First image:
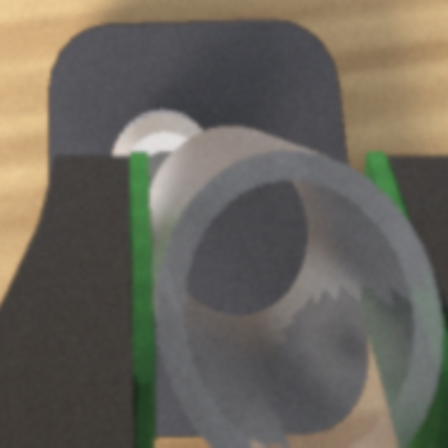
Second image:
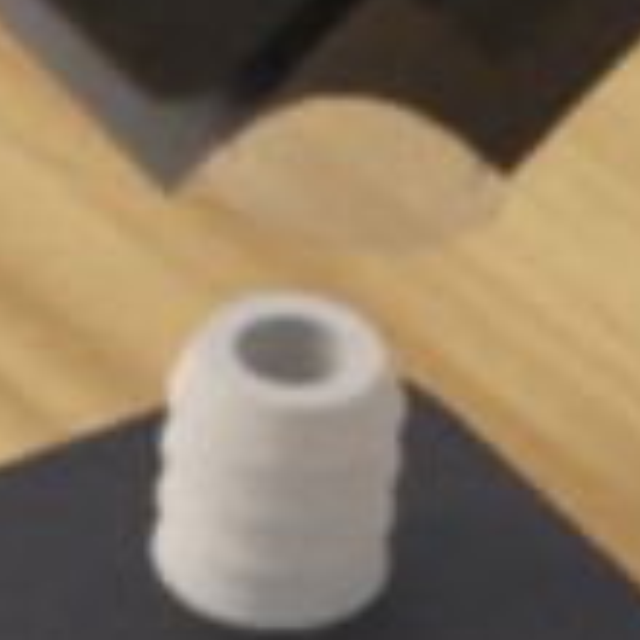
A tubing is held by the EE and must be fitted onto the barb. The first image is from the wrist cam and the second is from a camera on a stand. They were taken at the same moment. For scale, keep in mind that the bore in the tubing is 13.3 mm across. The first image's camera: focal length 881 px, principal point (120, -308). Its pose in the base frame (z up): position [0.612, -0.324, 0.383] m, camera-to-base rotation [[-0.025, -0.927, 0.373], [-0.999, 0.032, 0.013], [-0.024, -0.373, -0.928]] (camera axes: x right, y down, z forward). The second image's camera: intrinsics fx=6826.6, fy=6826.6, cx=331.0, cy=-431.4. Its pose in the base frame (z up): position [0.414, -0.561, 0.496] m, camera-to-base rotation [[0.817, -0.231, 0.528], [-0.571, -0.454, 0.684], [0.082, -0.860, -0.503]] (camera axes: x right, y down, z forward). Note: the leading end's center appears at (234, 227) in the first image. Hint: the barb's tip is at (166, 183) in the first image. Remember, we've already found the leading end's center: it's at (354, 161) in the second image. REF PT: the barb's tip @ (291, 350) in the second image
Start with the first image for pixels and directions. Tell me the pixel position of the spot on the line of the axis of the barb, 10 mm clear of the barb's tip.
(168, 198)
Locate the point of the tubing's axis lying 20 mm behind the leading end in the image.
(267, 270)
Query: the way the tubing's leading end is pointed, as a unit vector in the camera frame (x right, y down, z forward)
[0.00, 0.40, 0.92]
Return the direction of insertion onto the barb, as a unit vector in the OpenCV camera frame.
[0.02, 0.37, 0.93]
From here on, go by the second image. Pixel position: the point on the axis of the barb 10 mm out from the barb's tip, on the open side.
(306, 199)
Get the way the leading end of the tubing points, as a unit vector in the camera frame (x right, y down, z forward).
[-0.12, 0.86, 0.50]
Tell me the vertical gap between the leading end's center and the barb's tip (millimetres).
17
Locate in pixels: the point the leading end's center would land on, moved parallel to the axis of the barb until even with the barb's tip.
(328, 416)
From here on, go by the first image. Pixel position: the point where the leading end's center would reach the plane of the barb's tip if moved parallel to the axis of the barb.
(220, 198)
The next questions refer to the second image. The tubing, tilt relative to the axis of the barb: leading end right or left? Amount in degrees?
2° left
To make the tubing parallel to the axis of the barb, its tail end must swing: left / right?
left
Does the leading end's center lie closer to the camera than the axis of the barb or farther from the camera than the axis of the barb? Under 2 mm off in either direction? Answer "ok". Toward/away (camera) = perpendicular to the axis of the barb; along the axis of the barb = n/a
closer
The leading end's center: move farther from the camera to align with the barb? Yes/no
yes
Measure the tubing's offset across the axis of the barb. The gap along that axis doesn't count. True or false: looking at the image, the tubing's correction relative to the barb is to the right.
False
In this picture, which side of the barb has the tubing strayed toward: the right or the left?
It has strayed toward the right.
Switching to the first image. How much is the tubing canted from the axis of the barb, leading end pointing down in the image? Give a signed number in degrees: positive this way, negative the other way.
2
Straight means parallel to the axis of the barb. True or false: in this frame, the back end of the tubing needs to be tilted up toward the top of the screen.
False
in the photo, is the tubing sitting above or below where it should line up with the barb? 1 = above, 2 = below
2
